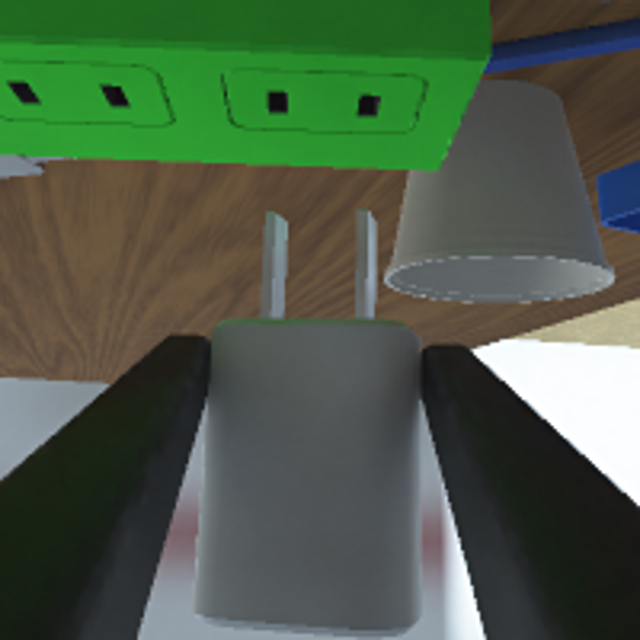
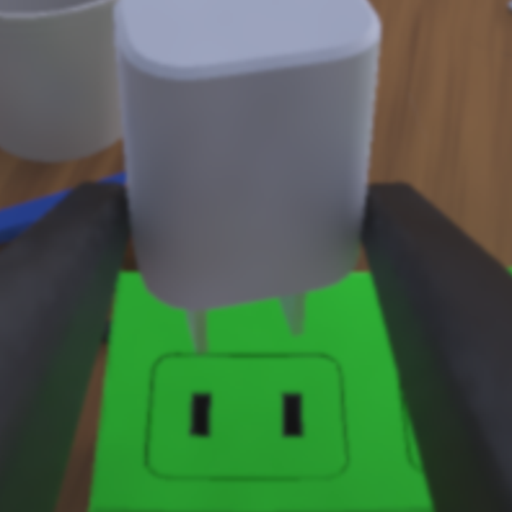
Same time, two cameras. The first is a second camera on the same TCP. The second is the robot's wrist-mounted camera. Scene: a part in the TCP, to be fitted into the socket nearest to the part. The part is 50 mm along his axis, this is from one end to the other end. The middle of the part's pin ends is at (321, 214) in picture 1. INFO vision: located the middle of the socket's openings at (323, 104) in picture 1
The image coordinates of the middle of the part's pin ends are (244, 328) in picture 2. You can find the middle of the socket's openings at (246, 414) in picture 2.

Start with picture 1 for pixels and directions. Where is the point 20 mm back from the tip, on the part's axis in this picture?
(316, 363)
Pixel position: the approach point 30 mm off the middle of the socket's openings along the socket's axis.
(316, 321)
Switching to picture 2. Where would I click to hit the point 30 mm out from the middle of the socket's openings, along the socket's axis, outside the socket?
(247, 275)
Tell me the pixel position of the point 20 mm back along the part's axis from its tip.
(244, 221)
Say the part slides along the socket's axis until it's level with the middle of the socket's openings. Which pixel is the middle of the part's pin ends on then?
(244, 392)
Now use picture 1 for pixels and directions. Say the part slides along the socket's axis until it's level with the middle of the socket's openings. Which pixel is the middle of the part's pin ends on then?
(324, 115)
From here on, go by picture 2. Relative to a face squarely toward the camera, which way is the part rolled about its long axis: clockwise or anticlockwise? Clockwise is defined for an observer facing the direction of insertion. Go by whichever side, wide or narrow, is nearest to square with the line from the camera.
Anticlockwise
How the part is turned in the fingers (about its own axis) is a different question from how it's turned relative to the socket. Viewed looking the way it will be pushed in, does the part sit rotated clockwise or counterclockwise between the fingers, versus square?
counterclockwise
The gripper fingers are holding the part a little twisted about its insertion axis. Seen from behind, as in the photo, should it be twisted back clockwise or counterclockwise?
Clockwise
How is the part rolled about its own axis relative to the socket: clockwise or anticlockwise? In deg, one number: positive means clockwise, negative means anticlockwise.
-14
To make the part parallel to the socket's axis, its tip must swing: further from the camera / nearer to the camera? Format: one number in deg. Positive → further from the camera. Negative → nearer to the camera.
1
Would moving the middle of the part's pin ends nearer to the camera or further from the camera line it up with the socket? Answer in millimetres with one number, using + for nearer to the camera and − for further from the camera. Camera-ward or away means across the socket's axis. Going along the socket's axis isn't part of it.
4
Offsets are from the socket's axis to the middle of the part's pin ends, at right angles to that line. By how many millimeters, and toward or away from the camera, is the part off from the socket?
4 mm away from the camera.
